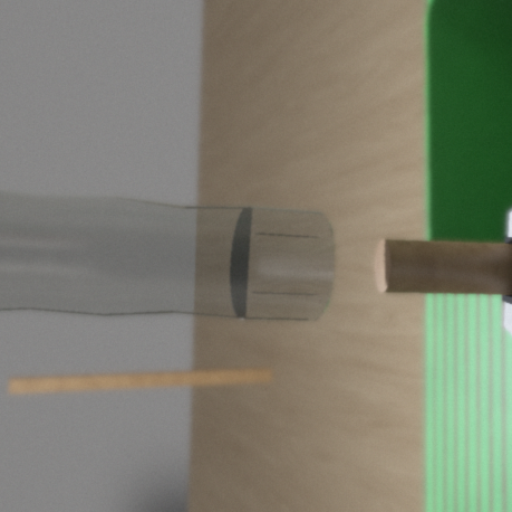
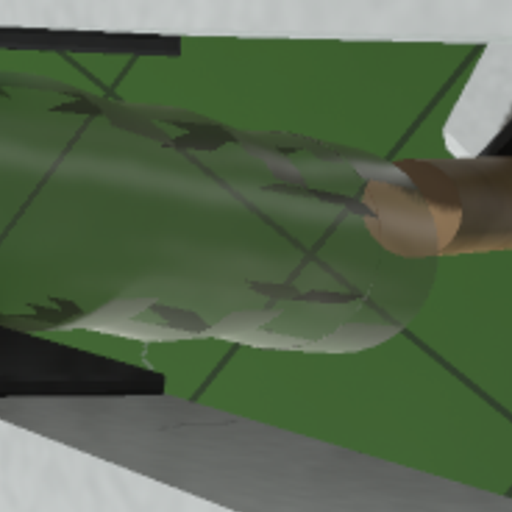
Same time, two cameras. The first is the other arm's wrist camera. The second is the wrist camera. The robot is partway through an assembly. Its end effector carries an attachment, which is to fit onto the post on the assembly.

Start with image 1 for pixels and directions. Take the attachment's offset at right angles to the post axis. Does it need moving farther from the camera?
No.

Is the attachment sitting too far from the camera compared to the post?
Yes

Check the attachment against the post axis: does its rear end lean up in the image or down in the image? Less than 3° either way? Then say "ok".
ok

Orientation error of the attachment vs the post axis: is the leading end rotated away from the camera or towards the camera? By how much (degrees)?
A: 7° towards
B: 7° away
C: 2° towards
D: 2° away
B

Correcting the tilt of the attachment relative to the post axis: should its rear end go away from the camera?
Yes

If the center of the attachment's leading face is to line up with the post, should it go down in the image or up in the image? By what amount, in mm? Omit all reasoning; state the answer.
0 mm
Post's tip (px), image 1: (382, 265)
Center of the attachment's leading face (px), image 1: (317, 265)
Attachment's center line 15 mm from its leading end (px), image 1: (175, 259)
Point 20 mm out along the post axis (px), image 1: (190, 260)
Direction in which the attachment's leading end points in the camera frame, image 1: [0.91, 0.07, 0.41]
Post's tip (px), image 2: (410, 208)
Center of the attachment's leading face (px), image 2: (332, 248)
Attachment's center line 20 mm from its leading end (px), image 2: (165, 224)
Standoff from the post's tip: 6 mm
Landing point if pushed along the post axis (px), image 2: (384, 244)
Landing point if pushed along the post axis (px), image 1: (374, 267)

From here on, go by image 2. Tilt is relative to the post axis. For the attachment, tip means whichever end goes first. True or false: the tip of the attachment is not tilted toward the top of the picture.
True

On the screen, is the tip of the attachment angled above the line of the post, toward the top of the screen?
No
